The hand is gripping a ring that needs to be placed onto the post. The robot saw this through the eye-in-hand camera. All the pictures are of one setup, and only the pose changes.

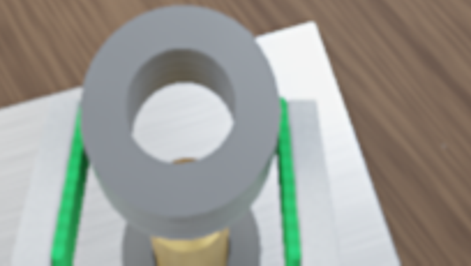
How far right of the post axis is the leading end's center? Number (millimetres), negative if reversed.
0.0
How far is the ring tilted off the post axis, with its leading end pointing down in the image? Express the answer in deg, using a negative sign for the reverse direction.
0.0
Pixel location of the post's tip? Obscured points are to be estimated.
(186,200)

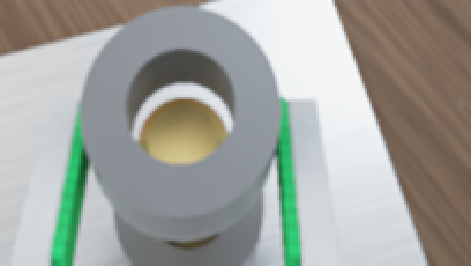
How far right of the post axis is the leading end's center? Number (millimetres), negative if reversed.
0.1
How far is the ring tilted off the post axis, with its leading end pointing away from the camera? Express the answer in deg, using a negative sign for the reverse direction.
0.4
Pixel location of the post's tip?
(183,141)

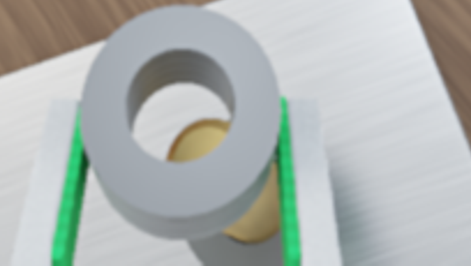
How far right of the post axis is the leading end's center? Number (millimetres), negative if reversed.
-3.3
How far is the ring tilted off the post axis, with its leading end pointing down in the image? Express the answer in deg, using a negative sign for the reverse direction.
6.6
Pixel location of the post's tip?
(206,166)

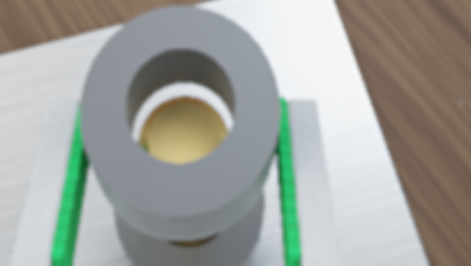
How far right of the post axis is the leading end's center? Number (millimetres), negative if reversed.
0.0
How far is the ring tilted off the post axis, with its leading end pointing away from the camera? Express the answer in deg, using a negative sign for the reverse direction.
0.0
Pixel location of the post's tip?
(183,139)

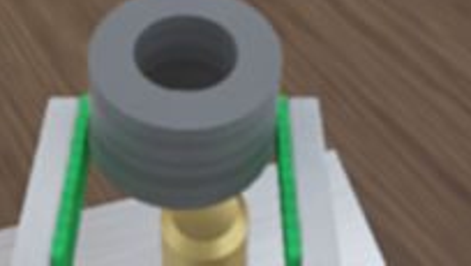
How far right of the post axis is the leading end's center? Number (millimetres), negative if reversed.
-3.7
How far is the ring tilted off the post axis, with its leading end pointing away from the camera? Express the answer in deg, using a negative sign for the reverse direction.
-3.8
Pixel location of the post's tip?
(204,208)

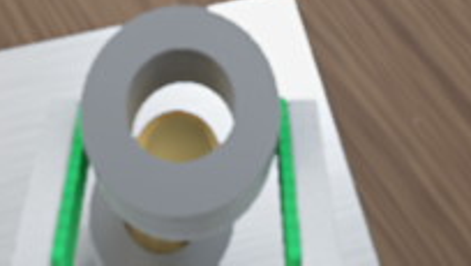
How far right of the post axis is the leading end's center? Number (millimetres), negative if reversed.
0.0
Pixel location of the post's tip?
(178,152)

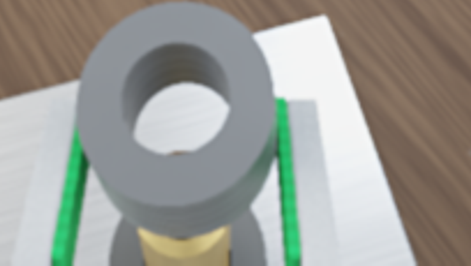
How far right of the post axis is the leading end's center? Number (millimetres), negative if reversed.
1.5
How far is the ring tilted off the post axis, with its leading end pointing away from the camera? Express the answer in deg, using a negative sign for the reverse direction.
-1.9
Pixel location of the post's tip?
(181,198)

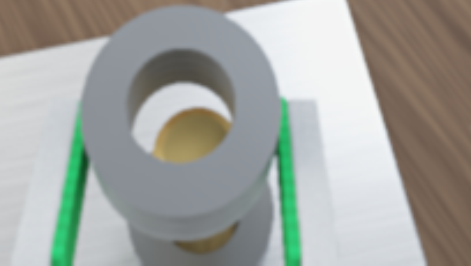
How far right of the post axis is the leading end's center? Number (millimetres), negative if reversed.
-2.3
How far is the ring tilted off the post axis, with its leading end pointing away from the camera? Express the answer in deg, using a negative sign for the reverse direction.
0.0
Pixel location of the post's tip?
(197,150)
